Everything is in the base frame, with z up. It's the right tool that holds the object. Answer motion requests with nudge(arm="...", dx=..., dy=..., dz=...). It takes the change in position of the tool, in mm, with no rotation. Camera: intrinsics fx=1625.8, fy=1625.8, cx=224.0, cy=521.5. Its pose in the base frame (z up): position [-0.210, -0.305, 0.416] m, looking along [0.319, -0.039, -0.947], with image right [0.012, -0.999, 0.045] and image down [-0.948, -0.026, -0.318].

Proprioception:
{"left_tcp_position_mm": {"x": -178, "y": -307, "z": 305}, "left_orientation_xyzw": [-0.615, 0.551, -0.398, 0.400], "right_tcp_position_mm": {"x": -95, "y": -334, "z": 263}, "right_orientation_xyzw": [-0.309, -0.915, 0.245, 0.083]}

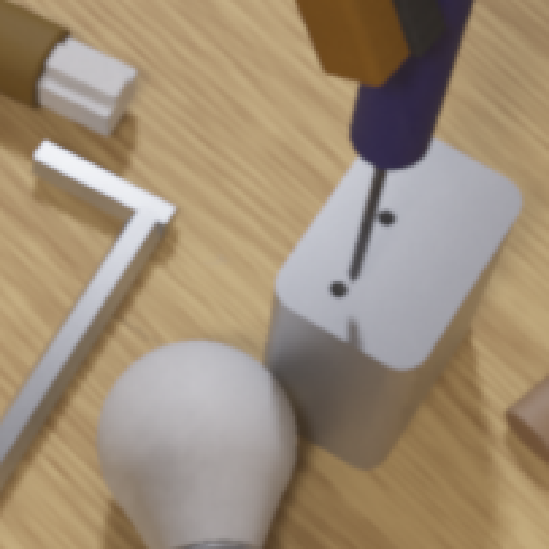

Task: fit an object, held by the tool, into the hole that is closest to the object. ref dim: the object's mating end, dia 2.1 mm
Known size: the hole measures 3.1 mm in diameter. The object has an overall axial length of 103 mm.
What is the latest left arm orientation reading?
[-0.615, 0.551, -0.398, 0.400]
